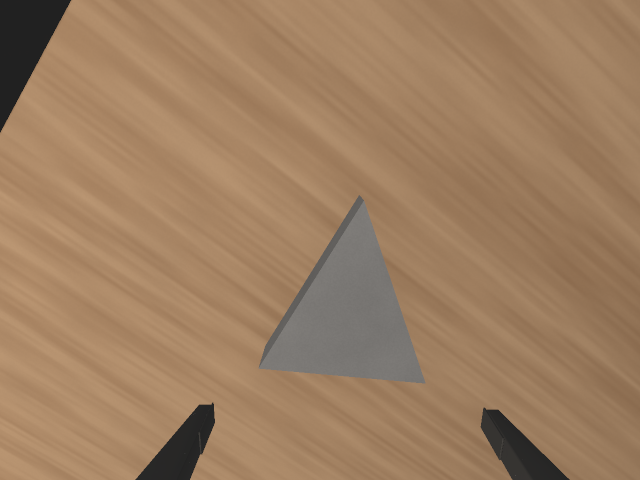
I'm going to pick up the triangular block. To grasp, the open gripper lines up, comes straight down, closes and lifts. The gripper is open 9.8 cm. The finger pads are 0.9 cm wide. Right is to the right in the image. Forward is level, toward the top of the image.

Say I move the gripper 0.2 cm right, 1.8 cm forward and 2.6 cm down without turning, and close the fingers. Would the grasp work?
No

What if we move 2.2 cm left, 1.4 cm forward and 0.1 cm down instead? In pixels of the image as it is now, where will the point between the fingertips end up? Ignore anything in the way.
(286, 380)

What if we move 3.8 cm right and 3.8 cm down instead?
(422, 357)

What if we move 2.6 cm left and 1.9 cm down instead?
(282, 382)

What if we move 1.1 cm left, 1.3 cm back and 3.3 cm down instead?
(318, 387)

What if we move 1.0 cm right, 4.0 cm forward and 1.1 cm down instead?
(374, 300)
